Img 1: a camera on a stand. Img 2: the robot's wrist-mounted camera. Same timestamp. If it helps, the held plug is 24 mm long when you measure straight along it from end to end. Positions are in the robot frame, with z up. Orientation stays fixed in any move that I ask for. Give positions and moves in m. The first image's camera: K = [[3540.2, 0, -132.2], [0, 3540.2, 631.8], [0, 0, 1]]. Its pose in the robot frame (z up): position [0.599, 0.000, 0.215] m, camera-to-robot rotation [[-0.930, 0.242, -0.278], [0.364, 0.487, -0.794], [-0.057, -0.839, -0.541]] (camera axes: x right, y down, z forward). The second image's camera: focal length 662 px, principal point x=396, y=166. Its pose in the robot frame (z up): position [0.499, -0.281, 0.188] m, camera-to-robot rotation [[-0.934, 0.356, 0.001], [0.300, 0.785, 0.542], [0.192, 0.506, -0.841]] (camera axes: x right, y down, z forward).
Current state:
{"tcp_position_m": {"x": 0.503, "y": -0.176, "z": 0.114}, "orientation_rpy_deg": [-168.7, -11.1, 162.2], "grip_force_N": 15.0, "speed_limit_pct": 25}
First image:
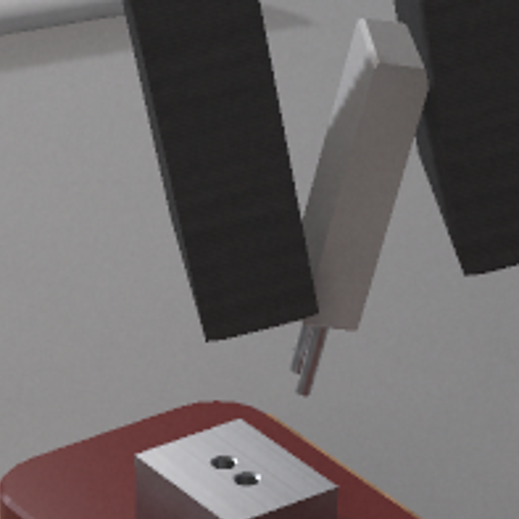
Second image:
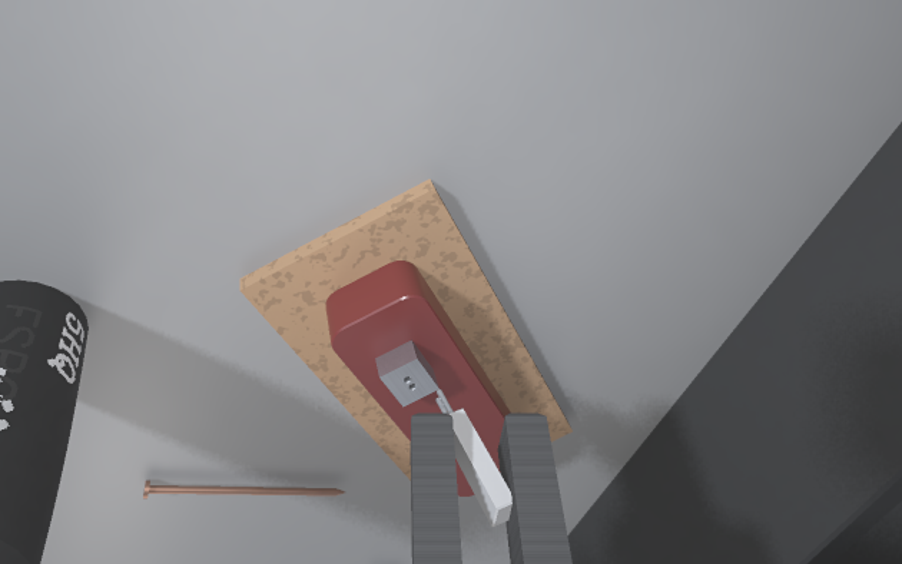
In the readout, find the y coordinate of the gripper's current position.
-0.176
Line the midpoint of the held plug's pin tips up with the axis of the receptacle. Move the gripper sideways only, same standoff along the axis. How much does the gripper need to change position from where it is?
{"x": 0.005, "y": 0.000, "z": 0.000}
